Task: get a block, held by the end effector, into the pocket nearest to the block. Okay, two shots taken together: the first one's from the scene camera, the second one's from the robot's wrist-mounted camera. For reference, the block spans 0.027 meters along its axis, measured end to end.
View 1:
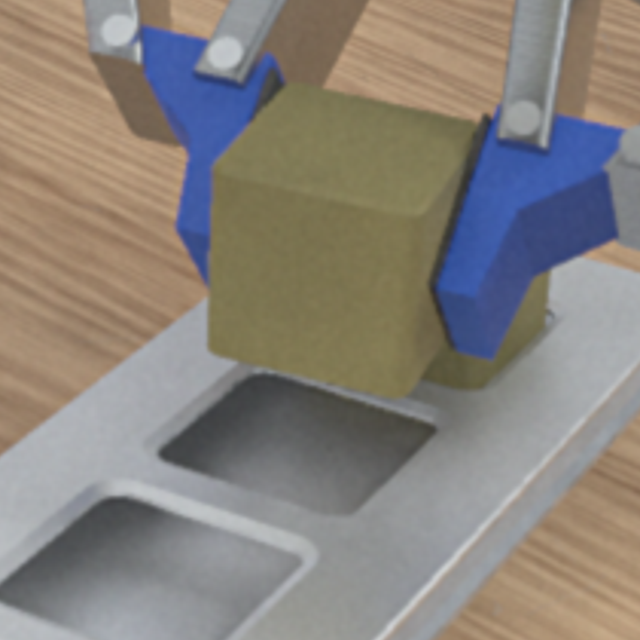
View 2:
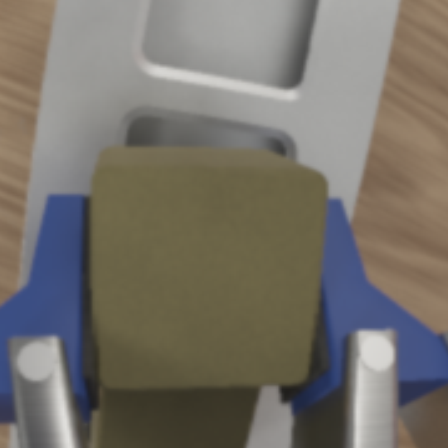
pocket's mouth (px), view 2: (198, 206)
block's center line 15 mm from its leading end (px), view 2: (197, 258)
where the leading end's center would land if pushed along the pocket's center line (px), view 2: (174, 210)
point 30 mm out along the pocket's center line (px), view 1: (311, 235)
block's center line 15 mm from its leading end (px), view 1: (345, 229)
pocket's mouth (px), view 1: (300, 434)
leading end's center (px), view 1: (338, 329)
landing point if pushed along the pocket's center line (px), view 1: (331, 438)
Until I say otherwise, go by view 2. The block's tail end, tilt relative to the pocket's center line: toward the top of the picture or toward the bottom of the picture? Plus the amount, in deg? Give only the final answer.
up, 2°
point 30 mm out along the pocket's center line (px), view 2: (227, 253)
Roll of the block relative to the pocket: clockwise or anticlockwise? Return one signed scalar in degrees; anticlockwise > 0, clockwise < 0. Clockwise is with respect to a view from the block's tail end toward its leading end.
8
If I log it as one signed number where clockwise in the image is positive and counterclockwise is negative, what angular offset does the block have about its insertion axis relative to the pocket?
-8°
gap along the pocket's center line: 16.7 mm
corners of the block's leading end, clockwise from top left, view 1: (280, 263), (463, 306), (401, 401), (208, 354)
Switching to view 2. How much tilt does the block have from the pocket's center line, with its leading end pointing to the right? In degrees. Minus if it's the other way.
1
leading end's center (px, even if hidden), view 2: (185, 234)
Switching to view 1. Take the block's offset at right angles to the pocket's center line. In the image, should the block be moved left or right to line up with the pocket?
Left
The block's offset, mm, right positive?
4.4 mm
